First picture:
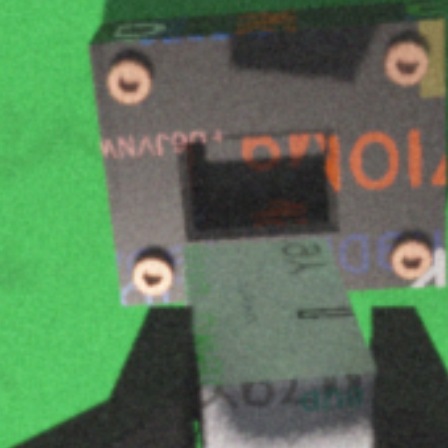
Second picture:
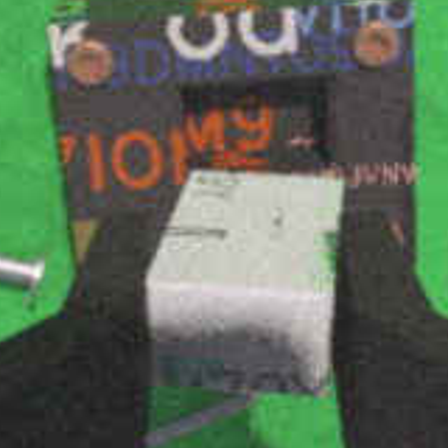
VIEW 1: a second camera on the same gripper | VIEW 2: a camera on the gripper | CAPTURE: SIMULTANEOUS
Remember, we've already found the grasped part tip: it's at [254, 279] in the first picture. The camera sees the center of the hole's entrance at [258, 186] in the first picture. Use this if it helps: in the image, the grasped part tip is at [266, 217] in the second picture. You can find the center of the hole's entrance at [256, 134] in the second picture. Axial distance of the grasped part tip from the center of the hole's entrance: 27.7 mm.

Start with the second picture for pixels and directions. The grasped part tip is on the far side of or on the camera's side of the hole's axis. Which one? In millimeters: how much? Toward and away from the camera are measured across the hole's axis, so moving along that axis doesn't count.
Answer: 2 mm to the camera's side

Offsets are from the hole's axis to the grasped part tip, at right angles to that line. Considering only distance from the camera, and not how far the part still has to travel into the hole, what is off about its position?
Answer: It is too close to the camera

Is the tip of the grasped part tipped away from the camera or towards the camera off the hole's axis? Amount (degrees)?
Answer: 5° away

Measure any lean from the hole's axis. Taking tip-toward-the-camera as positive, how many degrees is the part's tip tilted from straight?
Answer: -5 degrees

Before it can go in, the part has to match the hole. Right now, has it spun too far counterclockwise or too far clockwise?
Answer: clockwise

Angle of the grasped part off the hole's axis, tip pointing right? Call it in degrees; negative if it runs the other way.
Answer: 7

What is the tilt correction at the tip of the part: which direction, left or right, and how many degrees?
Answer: Left, 7°
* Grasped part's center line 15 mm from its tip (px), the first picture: [270, 346]
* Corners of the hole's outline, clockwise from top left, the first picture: [184, 145], [325, 136], [330, 225], [193, 234]
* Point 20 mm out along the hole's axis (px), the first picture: [258, 241]
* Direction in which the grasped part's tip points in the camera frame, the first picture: [-0.13, -0.43, 0.89]
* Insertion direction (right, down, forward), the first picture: [0.00, -0.36, 0.93]
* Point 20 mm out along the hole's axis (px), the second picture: [260, 199]
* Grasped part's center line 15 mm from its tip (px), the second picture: [253, 273]
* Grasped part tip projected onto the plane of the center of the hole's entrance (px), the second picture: [259, 124]
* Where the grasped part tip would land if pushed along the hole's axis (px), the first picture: [255, 196]

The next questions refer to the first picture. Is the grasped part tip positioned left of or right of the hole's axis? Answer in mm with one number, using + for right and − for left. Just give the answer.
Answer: 0
